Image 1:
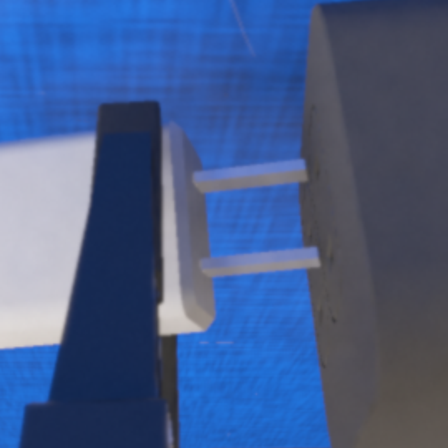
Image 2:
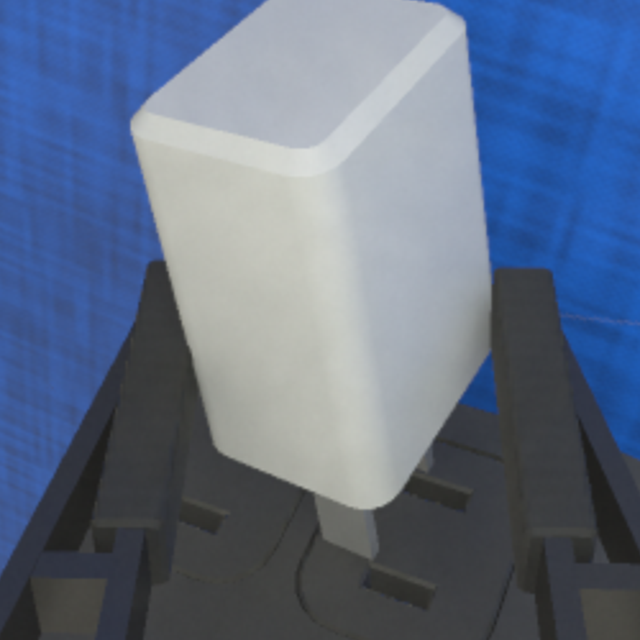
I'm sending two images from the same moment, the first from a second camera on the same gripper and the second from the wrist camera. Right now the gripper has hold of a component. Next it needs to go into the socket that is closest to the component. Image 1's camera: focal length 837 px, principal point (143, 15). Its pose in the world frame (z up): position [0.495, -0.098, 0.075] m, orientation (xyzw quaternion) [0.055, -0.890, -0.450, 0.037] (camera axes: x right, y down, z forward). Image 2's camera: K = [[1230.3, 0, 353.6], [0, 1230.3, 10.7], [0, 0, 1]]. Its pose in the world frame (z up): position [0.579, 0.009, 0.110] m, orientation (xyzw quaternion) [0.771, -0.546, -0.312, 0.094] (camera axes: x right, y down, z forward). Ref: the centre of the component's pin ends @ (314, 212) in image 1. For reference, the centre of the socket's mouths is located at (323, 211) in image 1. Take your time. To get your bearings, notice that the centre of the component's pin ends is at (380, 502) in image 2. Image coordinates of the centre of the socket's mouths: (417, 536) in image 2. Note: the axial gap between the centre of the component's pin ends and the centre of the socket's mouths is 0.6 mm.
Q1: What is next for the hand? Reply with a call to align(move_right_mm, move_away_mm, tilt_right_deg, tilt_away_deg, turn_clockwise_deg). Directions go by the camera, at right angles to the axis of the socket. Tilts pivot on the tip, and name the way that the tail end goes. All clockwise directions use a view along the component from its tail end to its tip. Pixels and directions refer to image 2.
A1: align(4.1, -3.9, 6, -3, -8)

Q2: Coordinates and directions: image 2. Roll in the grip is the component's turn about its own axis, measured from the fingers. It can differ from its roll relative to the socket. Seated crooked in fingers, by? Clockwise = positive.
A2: +30°

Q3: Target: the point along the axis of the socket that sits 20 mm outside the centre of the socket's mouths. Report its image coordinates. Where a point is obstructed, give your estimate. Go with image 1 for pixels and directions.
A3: (179, 220)

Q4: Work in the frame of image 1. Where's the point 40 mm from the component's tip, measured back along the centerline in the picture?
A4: (52, 240)

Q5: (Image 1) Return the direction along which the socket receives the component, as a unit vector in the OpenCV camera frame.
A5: [0.99, -0.08, -0.08]

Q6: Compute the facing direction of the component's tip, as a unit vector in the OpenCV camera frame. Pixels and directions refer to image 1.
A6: [0.97, -0.15, -0.18]

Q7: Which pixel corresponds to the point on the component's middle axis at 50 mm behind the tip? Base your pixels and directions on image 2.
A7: (315, 137)

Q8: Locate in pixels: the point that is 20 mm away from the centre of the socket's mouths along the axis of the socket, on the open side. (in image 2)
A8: (418, 412)

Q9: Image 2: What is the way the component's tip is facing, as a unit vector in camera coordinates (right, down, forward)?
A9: [0.13, 0.87, 0.47]

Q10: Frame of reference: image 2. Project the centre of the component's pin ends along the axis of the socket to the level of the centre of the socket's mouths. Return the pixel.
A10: (380, 505)

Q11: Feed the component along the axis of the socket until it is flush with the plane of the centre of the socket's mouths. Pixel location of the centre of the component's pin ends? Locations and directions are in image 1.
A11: (318, 211)
